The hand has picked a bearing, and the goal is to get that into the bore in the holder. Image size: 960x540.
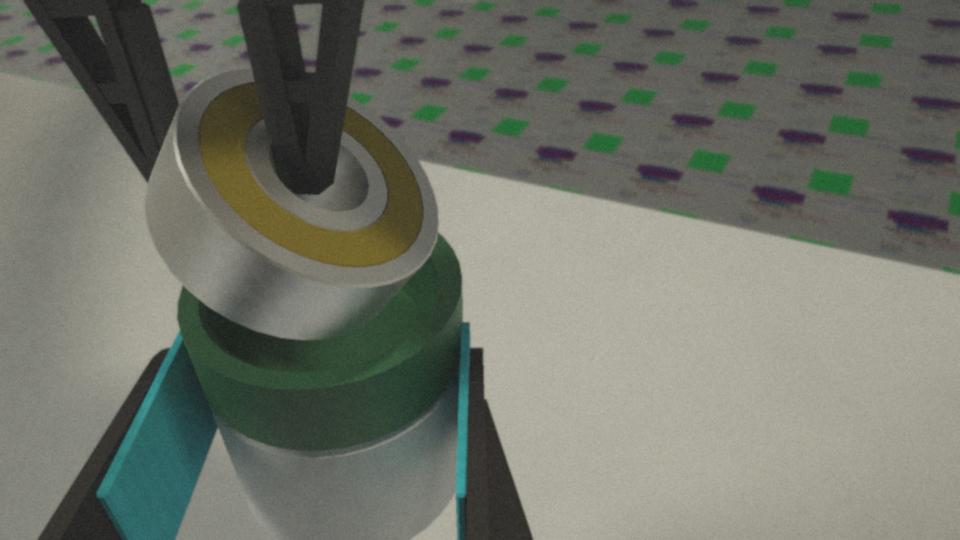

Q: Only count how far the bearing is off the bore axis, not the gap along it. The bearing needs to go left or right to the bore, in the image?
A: Right

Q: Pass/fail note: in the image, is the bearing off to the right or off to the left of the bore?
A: Off to the left

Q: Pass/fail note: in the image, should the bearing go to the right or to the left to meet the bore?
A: To the right

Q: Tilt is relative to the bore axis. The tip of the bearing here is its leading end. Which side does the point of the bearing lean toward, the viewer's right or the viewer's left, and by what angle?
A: The viewer's left, 29°

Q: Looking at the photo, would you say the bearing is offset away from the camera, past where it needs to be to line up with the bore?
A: No

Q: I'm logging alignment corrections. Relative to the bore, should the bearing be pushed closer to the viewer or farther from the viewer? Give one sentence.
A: It should be pushed farther from the viewer.

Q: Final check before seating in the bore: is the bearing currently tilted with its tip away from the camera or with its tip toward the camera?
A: It is tilted with its tip 19° away from the camera.
